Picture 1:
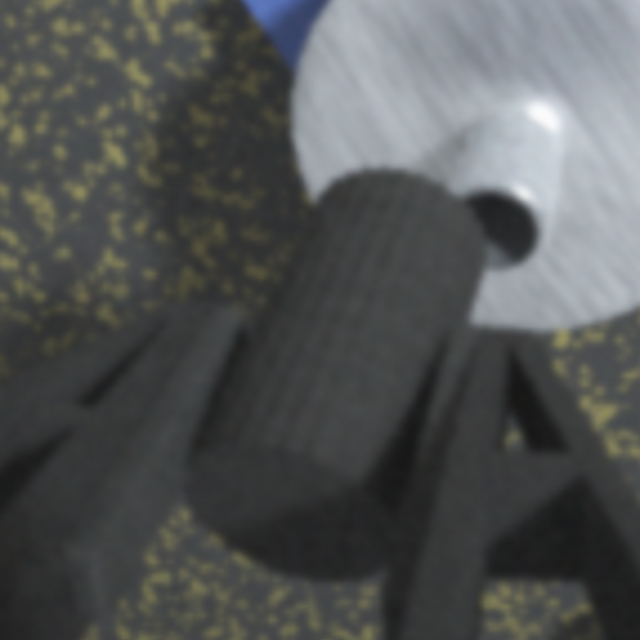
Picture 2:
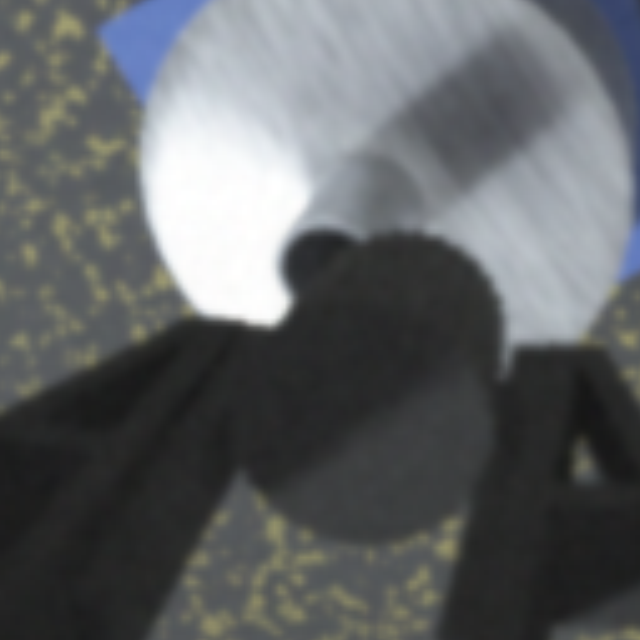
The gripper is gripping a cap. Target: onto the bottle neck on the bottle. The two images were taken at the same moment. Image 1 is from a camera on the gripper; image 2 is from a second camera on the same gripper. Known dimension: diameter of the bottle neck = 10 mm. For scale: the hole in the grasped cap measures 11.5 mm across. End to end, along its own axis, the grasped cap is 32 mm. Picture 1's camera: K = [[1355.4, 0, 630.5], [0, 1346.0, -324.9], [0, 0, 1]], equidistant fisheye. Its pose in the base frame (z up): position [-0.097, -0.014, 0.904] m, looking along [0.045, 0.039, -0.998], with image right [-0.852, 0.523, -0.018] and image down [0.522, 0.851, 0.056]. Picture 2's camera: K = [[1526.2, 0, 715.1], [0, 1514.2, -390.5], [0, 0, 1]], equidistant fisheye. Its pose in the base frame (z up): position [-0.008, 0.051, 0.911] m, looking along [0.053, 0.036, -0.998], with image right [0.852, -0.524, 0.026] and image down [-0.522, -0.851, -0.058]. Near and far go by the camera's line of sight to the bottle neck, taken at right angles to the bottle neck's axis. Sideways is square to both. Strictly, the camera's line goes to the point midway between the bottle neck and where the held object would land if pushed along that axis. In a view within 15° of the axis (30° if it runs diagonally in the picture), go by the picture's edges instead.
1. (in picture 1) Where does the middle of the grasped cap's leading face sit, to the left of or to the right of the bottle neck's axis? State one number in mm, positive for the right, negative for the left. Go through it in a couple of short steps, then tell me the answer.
Leading end at (399, 237), bottle neck at (492, 231)
Gap along the axis ≈ 5.6 mm
Pushed straight on, it lands at (410, 210)
Its miss has a component of 85.1 px to the left
Scale that way ≈ 11.34 px/mm
Offset = 85.1 / 11.34 = 7.5 mm
Answer: -7.5
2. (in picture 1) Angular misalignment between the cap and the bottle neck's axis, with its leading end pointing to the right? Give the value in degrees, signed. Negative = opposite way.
1
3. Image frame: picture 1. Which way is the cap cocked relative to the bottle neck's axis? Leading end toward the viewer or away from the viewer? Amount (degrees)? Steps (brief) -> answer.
If it were straight, the cap would be seen about 29° from end-on
It's seen about 43° from end-on
Its tail end leans 43 - 29 = 14° away from the viewer, so its leading end points toward the viewer
Answer: 14° toward
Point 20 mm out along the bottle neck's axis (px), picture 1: (463, 346)
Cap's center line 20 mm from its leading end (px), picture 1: (335, 400)
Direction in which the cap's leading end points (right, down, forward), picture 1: [0.10, -0.27, 0.96]
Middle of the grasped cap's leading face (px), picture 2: (407, 324)
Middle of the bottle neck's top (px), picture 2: (328, 272)
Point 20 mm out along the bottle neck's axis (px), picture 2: (267, 373)
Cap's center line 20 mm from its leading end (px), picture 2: (379, 381)
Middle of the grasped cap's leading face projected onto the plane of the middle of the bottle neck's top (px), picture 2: (418, 297)
